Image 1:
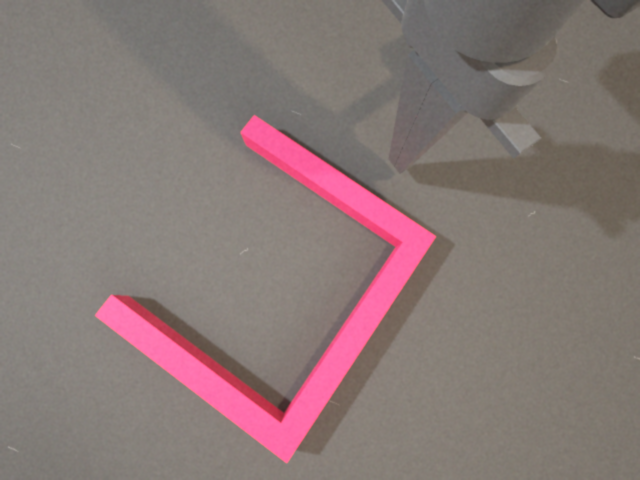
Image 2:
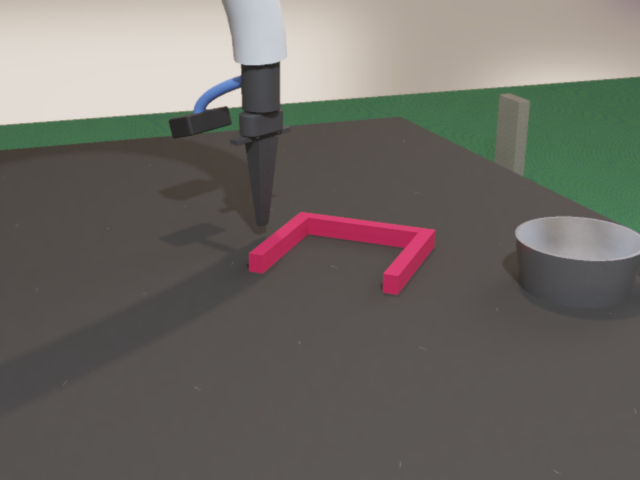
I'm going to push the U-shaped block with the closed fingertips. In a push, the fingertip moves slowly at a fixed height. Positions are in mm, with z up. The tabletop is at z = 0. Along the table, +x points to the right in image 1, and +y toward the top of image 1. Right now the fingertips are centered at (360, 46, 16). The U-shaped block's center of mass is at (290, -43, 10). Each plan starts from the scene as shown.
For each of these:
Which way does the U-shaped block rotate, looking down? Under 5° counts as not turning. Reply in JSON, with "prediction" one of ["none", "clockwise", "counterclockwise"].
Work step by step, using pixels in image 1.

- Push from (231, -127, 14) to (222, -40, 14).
Center of mass: (296, 294)
Path: (200, 430) to (193, 289)
Looking along the push, its line passes 67 mm left of the center of mass.
Pushing on the left turns it clockwise.
Answer: {"prediction": "clockwise"}

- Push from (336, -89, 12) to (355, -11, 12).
Center of mass: (296, 294)
Path: (366, 366) to (391, 247)
Looking along the push, its line passes 55 mm right of the center of mass.
Pushing on the right turns it counterclockwise.
Answer: {"prediction": "counterclockwise"}

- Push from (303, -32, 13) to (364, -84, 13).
Center of mass: (296, 294)
Path: (315, 276) to (410, 357)
Looking along the push, its line passes 17 mm left of the center of mass.
Pushing on the left turns it clockwise.
Answer: {"prediction": "clockwise"}

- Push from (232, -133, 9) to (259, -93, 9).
Center of mass: (296, 294)
Path: (203, 438) to (247, 371)
Looking along the push, its line passes 2 mm right of the center of mass.
That leaves almost no lever to turn it.
Answer: {"prediction": "none"}

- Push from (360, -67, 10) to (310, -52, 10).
Center of mass: (296, 294)
Path: (401, 330) to (325, 308)
Looking along the push, its line passes 3 mm left of the center of mass.
That leaves almost no lever to turn it.
Answer: {"prediction": "none"}

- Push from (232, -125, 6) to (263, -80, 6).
Center of mass: (296, 294)
Path: (205, 422) to (256, 351)
The line of the push goes through the center of mass.
That leaves almost no lever to turn it.
Answer: {"prediction": "none"}

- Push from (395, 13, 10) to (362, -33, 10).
Center of mass: (296, 294)
Path: (447, 213) to (403, 279)
Looking along the push, its line passes 54 mm left of the center of mass.
Pushing on the left turns it clockwise.
Answer: {"prediction": "clockwise"}

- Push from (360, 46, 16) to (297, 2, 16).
Center of mass: (296, 294)
Path: (397, 164) to (307, 226)
Looking along the push, its line passes 33 mm right of the center of mass.
Pushing on the right turns it counterclockwise.
Answer: {"prediction": "counterclockwise"}
